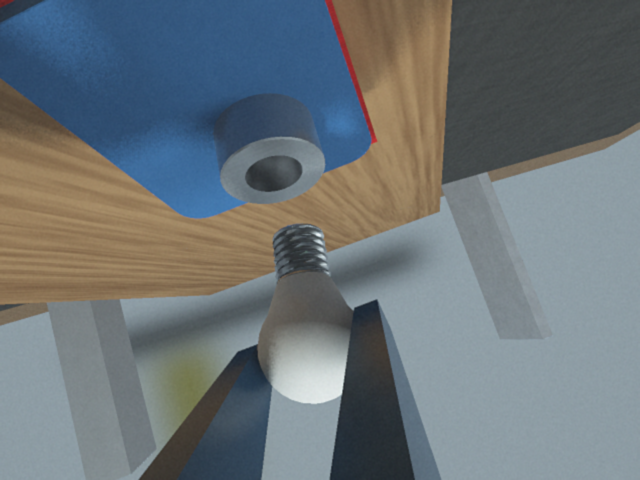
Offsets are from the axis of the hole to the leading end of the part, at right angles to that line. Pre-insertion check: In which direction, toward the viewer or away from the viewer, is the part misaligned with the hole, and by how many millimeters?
Away from the viewer, 6.9 mm
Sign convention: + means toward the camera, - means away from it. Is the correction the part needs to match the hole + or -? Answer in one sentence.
The correction is +.
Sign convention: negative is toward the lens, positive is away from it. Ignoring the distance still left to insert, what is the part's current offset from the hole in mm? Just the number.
6.9
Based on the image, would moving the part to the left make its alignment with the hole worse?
No
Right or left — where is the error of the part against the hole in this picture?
Right
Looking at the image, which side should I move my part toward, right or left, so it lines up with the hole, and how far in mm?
Left, 2.3 mm
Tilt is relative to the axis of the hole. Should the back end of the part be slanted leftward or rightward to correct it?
It should be slanted rightward.
